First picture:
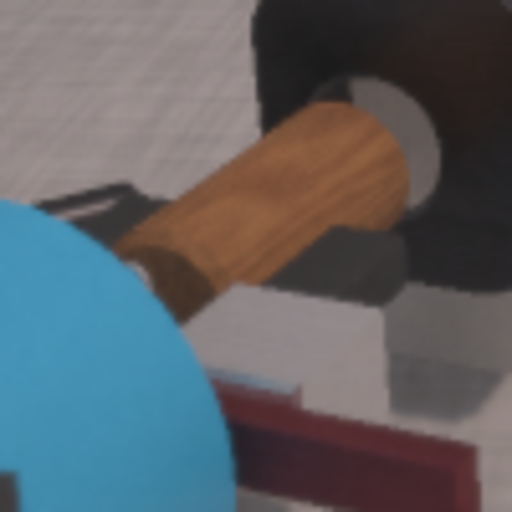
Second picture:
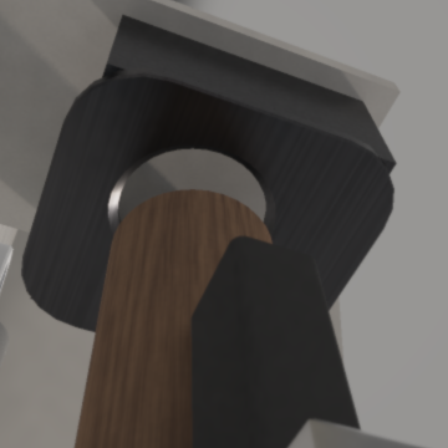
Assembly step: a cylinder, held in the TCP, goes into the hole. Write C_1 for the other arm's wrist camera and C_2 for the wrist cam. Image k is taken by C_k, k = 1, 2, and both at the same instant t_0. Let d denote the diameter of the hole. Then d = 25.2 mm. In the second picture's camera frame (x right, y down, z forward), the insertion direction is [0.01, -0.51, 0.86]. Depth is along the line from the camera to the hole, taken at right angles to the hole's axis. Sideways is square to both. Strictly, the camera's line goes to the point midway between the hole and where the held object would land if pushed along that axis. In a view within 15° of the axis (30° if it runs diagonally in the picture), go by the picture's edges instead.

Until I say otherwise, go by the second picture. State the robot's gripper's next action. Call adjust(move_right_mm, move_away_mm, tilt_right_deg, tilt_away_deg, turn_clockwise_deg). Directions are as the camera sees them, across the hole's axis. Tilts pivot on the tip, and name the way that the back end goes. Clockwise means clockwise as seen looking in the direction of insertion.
adjust(-0.1, 0.0, 0, 0, 0)
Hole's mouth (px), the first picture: (371, 149)
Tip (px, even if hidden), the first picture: (348, 166)
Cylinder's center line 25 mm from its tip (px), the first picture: (275, 225)
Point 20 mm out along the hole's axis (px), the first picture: (315, 193)
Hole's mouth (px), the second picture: (191, 217)
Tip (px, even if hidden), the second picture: (192, 249)
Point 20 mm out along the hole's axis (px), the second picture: (191, 301)
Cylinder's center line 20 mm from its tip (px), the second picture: (191, 346)
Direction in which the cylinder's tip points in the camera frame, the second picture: [0.01, -0.51, 0.86]
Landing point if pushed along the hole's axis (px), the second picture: (192, 217)
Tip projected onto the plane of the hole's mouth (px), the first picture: (371, 149)
